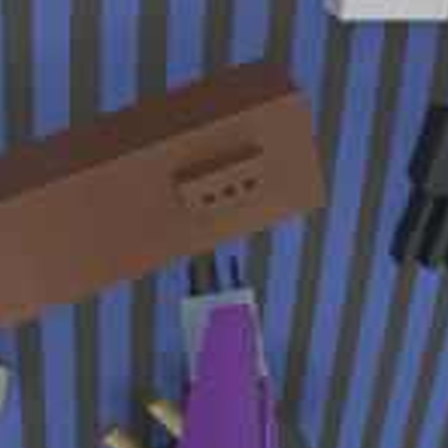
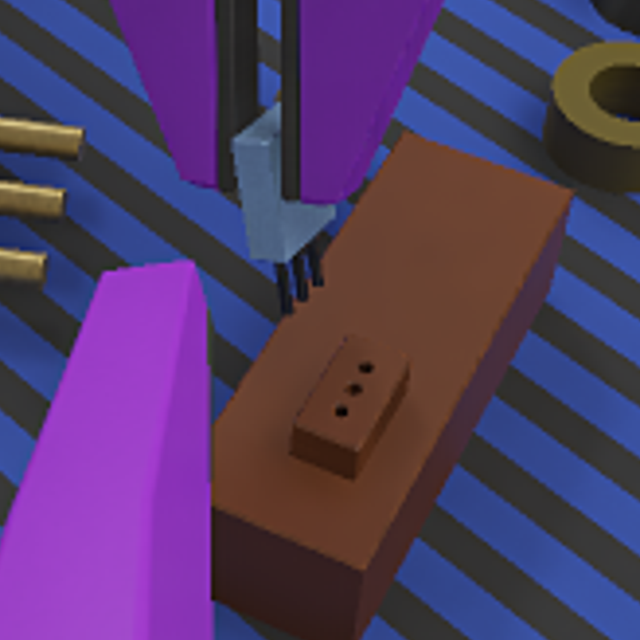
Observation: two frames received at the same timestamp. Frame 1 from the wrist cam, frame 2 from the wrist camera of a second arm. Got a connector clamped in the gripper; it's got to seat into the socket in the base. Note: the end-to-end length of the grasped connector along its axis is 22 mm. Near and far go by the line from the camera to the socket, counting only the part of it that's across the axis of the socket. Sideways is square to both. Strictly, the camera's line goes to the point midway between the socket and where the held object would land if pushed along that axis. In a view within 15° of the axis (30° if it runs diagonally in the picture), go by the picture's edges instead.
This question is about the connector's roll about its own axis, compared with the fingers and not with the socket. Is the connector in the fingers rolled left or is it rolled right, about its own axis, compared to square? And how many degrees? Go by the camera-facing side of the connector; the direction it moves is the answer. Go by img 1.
right, 4°
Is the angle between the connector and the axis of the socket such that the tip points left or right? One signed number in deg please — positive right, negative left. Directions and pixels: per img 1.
17
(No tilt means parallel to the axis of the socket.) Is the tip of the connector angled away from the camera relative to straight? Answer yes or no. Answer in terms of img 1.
no
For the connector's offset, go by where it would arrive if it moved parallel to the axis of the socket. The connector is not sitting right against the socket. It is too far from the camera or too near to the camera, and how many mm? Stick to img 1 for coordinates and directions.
Too far from the camera, by 7.9 mm.
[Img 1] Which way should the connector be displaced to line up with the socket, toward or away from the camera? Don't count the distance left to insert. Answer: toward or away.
toward
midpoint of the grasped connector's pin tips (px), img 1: (211, 262)
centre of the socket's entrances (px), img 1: (229, 192)
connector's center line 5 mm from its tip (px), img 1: (215, 287)
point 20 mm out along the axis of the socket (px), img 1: (270, 254)
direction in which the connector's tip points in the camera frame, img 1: [-0.11, -0.82, 0.57]
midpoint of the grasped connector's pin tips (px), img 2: (303, 299)
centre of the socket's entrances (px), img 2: (353, 388)
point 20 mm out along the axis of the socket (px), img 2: (370, 263)
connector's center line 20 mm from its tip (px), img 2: (277, 134)
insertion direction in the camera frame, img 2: [0.00, 0.61, 0.79]
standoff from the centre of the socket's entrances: 3.3 mm
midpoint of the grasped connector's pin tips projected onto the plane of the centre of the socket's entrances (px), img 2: (301, 318)
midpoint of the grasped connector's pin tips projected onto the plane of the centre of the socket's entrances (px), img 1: (206, 252)
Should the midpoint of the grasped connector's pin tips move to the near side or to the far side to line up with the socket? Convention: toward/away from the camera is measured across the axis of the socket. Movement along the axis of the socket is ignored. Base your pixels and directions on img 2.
near side
